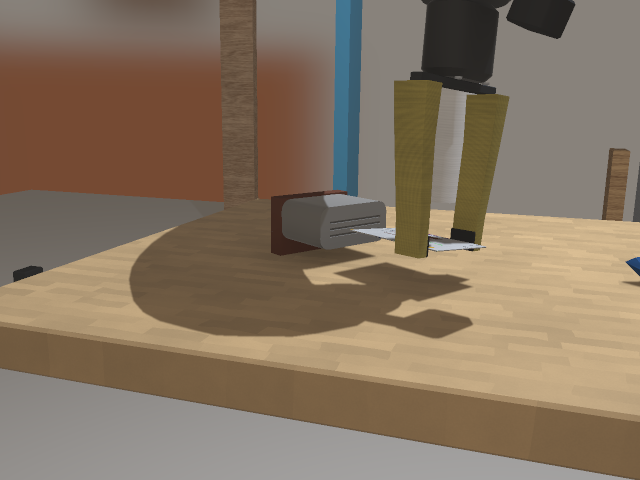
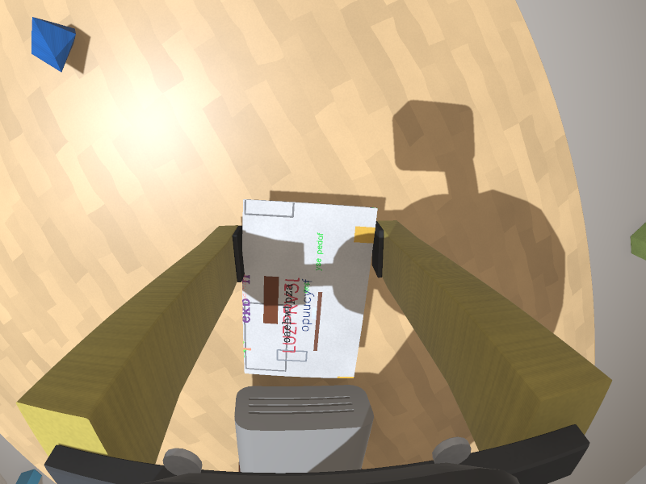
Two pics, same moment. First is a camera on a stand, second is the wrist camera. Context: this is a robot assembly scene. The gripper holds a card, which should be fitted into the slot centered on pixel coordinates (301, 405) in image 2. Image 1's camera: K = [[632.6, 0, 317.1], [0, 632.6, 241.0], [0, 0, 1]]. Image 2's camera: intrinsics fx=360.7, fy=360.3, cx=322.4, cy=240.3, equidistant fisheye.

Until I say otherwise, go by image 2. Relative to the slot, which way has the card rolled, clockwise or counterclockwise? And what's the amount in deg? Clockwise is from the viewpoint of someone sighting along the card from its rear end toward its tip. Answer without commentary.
clockwise, 5.0°

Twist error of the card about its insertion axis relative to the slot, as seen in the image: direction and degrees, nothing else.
clockwise 5.0°
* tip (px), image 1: (375, 229)
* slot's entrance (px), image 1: (355, 225)
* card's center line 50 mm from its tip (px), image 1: (423, 240)
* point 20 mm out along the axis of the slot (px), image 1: (372, 229)
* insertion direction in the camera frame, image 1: [-0.63, -0.17, 0.76]
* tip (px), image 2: (299, 376)
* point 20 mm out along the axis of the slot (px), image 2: (302, 377)
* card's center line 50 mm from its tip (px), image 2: (305, 285)
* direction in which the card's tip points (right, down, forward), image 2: [-0.08, 0.95, 0.30]
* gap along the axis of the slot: 20.8 mm
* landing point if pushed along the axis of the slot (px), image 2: (297, 406)
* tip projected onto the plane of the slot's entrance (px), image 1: (357, 225)
